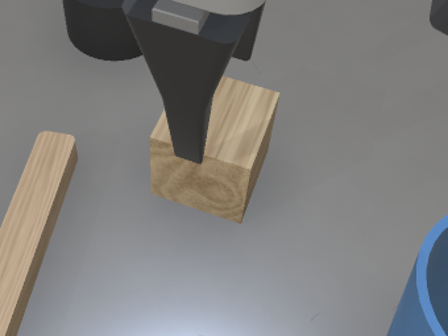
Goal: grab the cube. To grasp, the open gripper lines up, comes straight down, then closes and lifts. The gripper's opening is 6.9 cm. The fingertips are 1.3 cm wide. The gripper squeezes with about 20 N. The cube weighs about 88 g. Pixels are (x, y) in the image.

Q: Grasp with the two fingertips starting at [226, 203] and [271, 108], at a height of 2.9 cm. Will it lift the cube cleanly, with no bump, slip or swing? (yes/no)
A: yes
